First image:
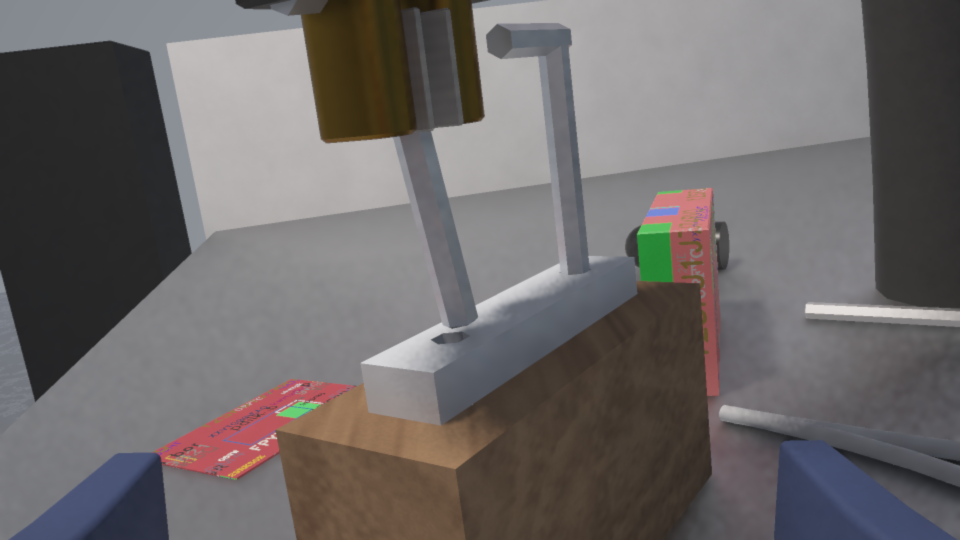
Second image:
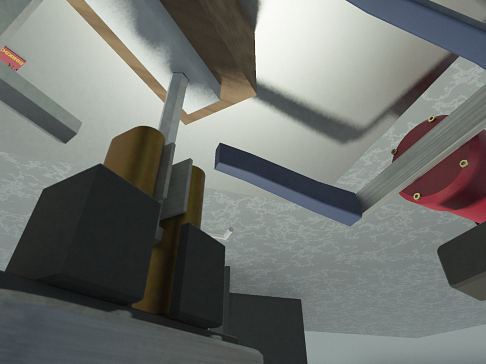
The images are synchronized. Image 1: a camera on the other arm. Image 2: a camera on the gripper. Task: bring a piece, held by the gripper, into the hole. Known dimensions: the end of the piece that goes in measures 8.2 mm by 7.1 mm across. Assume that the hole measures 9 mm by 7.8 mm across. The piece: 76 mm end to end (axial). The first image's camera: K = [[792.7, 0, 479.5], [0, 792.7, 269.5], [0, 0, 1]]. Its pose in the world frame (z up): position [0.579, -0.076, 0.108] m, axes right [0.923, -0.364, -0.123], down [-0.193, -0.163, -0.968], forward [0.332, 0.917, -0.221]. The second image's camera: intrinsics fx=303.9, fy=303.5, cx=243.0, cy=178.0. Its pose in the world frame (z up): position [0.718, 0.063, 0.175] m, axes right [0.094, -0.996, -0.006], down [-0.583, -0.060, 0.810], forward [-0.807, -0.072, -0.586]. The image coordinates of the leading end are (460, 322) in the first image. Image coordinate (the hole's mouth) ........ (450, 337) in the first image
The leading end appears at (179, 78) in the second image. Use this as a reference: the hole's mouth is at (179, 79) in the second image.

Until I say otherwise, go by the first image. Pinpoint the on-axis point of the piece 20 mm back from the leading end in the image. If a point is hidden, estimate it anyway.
(438, 236)
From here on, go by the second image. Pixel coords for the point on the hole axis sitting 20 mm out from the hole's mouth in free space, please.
(173, 108)
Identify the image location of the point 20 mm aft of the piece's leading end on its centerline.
(171, 112)
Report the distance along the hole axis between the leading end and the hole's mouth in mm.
2.9 mm
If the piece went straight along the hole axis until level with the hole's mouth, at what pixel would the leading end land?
(180, 74)
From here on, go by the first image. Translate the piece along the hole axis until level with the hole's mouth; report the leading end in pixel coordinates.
(462, 335)
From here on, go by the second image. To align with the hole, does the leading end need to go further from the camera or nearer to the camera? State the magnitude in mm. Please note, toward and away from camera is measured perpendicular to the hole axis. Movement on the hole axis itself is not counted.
further, 2.8 mm
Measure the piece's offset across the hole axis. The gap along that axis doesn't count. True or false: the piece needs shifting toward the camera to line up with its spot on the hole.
False
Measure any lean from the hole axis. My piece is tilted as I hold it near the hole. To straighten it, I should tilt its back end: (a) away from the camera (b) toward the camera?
b
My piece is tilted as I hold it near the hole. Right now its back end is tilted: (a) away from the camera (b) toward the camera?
a
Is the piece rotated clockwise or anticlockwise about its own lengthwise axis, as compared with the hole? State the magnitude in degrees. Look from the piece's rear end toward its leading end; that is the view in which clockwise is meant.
anticlockwise, 1 degree
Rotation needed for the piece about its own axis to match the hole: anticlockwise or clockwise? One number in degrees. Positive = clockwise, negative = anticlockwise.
1
